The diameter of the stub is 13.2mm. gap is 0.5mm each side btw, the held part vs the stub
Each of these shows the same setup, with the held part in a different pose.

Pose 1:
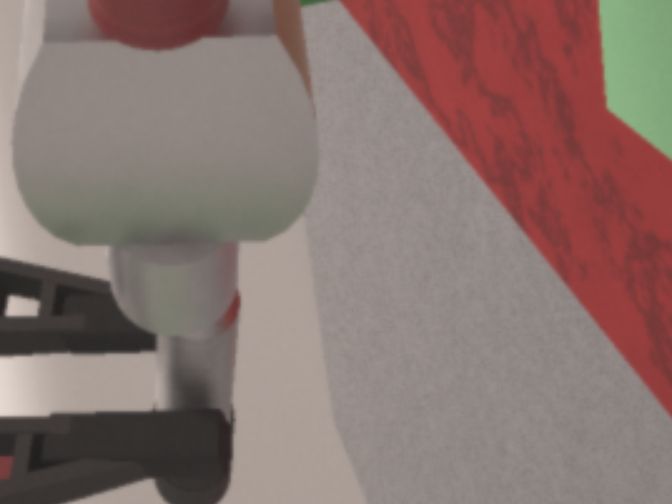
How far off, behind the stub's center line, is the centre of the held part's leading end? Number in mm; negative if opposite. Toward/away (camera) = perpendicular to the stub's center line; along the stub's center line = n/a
-2.8

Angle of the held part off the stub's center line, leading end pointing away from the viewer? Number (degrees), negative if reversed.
3
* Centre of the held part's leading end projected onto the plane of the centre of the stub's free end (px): x=174, y=309

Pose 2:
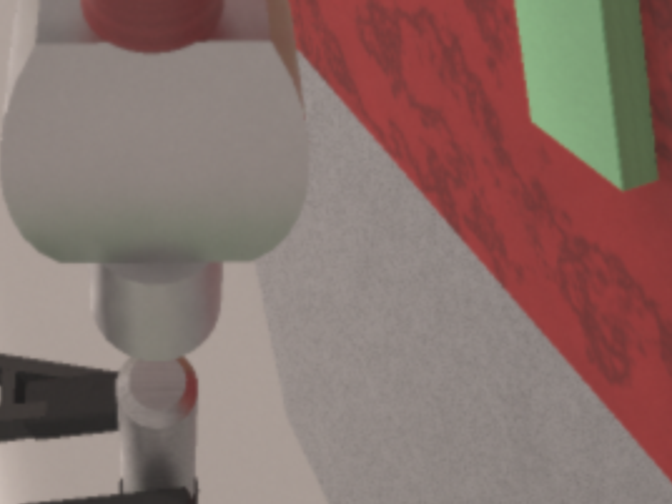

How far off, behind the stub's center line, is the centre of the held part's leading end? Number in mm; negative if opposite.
0.0

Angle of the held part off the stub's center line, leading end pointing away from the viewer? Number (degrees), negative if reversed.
0
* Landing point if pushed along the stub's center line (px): x=157, y=380

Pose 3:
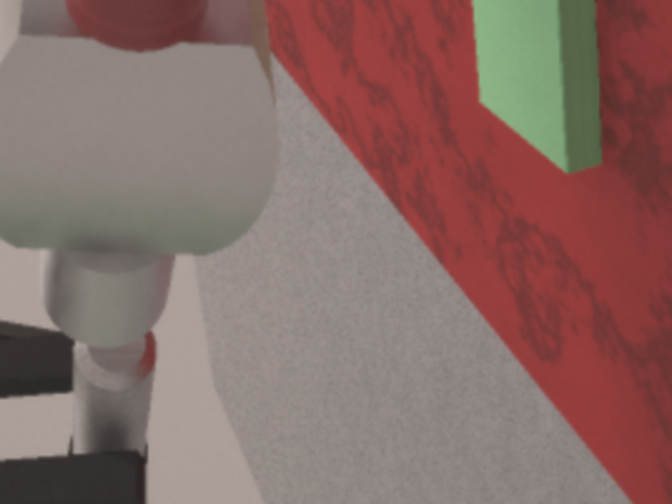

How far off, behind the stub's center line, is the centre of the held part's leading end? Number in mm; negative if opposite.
-0.9

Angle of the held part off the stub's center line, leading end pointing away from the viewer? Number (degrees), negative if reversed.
0
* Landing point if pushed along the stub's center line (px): x=101, y=347
